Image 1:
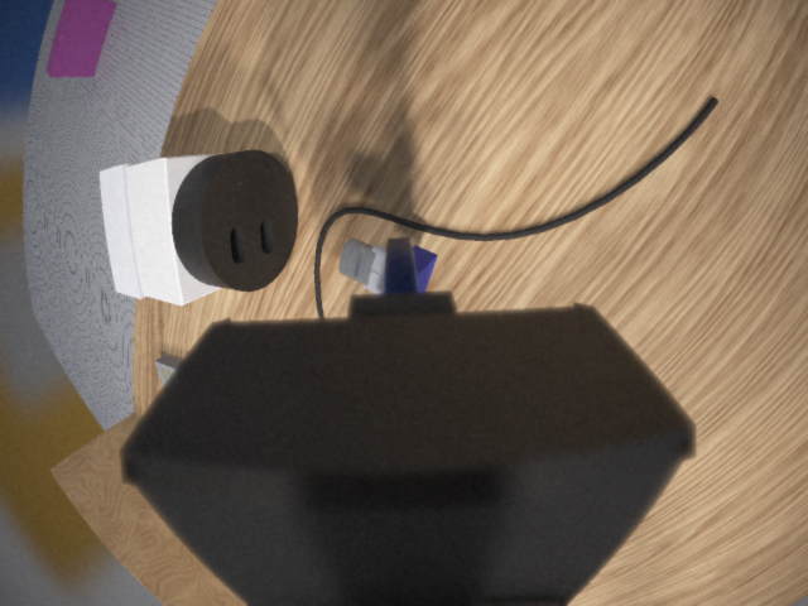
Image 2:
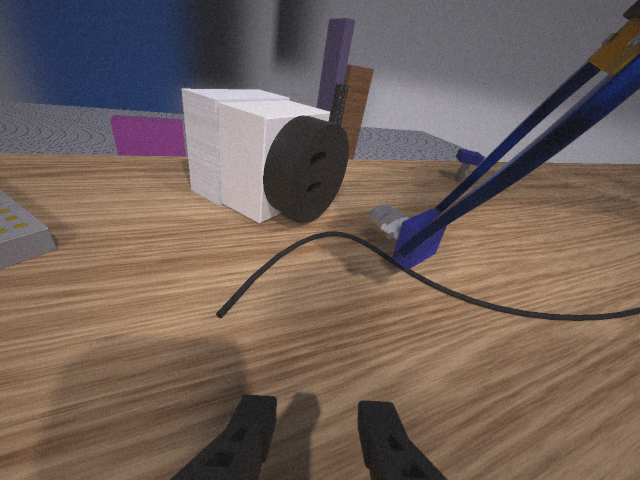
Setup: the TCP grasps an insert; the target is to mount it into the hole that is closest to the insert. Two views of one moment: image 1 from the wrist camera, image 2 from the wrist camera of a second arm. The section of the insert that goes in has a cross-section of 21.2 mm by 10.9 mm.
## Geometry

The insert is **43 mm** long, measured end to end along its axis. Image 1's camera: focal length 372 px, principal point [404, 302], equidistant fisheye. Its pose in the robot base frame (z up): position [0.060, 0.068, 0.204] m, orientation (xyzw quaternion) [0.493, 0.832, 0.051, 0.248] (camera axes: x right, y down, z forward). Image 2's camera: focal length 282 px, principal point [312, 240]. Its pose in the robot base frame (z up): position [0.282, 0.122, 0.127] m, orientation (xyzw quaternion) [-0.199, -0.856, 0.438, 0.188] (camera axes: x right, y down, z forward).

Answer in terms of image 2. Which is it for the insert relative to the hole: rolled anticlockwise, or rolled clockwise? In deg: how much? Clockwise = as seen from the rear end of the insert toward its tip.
anticlockwise, 6 degrees
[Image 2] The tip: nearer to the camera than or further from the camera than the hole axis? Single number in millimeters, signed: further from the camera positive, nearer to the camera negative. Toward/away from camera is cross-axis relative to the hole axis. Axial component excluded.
-7.7
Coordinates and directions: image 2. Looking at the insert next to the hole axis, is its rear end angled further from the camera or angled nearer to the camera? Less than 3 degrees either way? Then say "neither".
nearer
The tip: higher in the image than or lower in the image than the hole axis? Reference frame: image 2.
higher
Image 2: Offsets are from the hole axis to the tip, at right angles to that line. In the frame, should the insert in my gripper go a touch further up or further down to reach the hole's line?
down
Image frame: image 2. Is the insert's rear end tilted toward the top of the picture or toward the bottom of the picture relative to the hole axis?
down
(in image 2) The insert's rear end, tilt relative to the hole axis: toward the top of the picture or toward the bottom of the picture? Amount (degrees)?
down, 7 degrees
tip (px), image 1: [345, 255]
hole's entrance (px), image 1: [267, 236]
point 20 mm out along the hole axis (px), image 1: [292, 238]
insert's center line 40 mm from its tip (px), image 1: [414, 287]
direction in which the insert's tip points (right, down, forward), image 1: [-0.88, -0.43, 0.21]
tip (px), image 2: [377, 212]
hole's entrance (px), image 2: [313, 189]
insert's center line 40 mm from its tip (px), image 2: [425, 241]
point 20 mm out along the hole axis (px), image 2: [333, 198]
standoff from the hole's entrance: 59.0 mm
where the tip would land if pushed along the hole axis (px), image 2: [310, 184]
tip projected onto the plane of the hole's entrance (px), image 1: [261, 247]
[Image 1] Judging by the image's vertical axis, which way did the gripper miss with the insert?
Down
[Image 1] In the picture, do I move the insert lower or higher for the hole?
Move it higher in the picture.
